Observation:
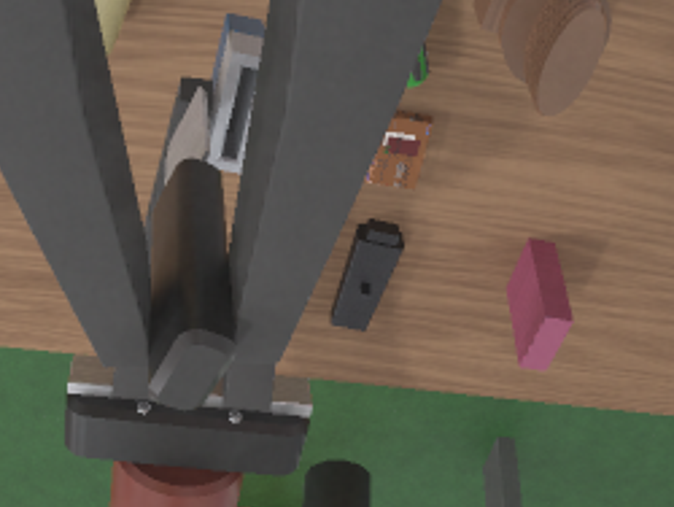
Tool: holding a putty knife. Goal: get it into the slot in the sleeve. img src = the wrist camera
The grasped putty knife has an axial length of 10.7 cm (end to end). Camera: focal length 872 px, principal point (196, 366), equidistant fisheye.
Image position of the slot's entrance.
(239, 114)
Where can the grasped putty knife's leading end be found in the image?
(185, 115)
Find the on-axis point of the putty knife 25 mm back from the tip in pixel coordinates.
(186, 159)
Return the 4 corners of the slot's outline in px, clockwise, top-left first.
(242, 67), (259, 70), (237, 160), (220, 157)
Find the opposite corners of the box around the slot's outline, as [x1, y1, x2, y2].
[220, 67, 259, 160]
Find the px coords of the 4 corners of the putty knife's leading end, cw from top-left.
(199, 86), (201, 87), (171, 144), (169, 143)
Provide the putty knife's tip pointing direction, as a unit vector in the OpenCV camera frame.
[-0.02, -0.70, 0.72]
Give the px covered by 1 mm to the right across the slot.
3.5
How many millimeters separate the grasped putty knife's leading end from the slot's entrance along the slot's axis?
1.5 mm
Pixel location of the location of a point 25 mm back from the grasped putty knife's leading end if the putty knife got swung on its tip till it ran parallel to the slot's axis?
(184, 147)
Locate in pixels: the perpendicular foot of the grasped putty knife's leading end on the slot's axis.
(240, 116)
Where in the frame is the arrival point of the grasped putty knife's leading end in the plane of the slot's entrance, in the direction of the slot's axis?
(185, 114)
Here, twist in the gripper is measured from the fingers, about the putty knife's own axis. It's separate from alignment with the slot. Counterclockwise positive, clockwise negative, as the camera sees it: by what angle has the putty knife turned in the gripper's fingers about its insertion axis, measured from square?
-25.5°
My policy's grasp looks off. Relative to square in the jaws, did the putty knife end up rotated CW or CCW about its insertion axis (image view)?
CW
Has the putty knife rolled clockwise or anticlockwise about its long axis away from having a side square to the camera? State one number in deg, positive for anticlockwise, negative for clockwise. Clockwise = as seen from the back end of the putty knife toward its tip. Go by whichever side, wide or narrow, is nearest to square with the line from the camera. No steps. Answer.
-25.5
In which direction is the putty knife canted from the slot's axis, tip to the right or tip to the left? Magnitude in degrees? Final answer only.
0.7° left
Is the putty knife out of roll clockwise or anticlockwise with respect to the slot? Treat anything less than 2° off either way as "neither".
Clockwise
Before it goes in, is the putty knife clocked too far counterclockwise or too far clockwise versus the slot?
clockwise
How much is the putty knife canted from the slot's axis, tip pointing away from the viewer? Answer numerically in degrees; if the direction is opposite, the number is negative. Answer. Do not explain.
-8.4
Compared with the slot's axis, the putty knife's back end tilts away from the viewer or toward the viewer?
Away
